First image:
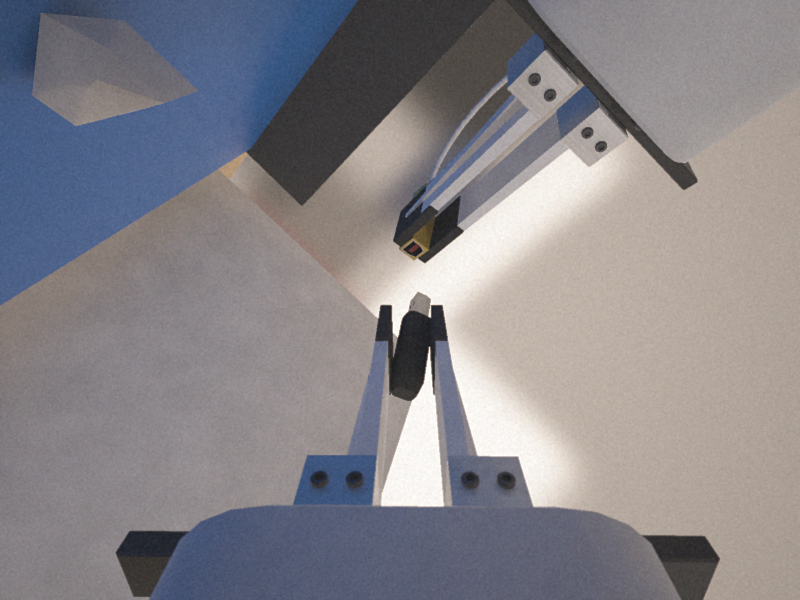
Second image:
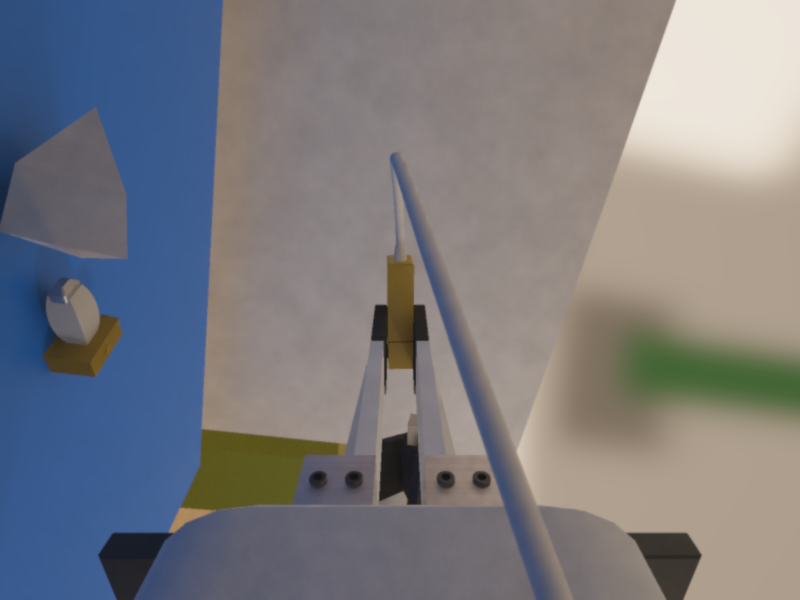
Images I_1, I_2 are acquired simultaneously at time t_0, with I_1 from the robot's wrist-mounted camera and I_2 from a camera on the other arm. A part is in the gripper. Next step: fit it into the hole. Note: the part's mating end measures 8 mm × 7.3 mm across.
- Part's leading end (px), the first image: (421, 299)
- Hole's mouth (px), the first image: (413, 249)
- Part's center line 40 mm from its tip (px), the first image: (407, 375)
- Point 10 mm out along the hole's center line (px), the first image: (410, 263)
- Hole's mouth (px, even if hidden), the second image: (399, 361)
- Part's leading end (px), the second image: (416, 419)
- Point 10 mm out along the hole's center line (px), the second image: (399, 380)
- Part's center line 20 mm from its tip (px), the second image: (416, 453)
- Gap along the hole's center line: 29.2 mm
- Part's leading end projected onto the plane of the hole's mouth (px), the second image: (418, 366)
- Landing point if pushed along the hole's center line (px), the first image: (429, 254)
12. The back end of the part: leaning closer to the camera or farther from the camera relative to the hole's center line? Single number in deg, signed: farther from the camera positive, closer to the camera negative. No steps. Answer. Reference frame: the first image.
0
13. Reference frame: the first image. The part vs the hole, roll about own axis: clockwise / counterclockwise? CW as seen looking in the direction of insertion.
Counterclockwise
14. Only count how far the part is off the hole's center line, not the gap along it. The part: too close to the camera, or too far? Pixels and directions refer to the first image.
Too far
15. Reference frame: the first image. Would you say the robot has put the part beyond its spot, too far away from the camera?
Yes
